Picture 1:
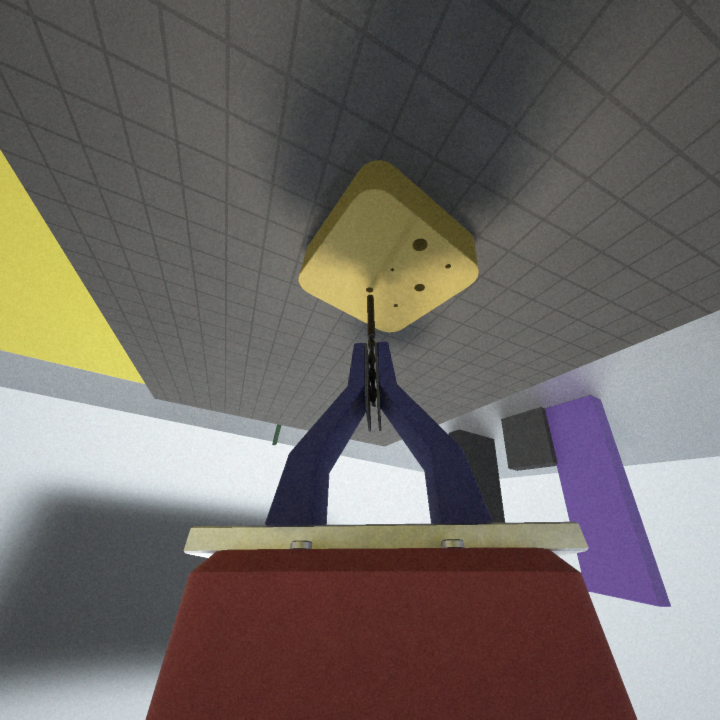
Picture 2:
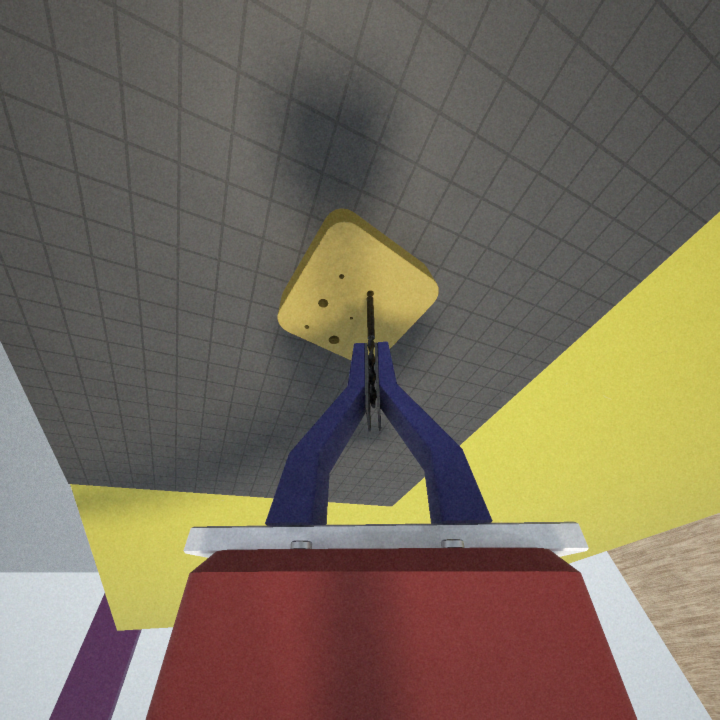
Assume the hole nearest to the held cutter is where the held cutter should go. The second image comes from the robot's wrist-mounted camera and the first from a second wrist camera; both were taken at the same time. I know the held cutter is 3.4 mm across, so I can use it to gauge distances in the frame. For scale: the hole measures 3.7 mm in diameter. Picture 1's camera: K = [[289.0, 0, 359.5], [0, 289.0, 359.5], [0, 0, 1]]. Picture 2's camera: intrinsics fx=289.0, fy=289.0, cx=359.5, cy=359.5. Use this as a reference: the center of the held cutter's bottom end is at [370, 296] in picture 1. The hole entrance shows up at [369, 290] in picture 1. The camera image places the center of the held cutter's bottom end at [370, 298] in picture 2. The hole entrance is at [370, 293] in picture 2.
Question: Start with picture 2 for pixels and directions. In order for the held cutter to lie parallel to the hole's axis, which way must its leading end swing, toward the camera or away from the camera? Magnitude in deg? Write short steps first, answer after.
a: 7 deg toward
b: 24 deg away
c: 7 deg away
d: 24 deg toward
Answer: Leading end at [370, 298]
50 mm back along its center line: [372, 380]
If it were straight, that would be at [386, 367]
The difference has a component of 11.6 px away from the camera
At about 1.83 px/mm, that's 11.6 / 1.83 = 6.3 mm
Its tail end leans asin(6.3 / 50) = 7° that way, so its leading end points toward the camera
So: c
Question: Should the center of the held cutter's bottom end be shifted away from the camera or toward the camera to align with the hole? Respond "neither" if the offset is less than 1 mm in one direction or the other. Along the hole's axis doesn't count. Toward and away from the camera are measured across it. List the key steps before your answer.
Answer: Picture 2: leading end at [370, 298], hole at [370, 293]
Picture 1: leading end at [370, 296], hole at [369, 290]
Let g be the gap along the axis, d the offset away from picture 2's camera, and s the offset to the right in picture 2
s ≈ -0.7 mm
In picture 2 it looks 2.0 mm out along the axis: 0.5 g + 0.86 d = 2.0
In picture 1 it looks 3.1 mm out along the axis: 0.72 g - 0.66 d + 0.19 s = 3.1
Solving: g = 4.3 mm, d = -0.2 mm
So: neither
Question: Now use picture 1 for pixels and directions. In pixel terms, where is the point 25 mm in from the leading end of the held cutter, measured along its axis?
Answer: [371, 332]
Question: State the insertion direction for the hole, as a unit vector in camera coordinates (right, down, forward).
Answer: [0.10, -0.86, 0.50]
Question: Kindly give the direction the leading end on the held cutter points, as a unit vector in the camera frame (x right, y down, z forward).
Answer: [0.00, -0.78, 0.63]
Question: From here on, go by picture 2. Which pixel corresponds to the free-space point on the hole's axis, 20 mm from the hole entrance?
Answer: [375, 315]
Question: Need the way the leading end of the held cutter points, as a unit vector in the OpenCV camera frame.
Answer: [0.00, -0.78, 0.63]
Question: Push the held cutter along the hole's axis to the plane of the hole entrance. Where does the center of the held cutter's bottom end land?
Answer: [369, 293]
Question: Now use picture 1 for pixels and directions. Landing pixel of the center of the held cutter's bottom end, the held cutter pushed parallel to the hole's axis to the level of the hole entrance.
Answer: [371, 290]
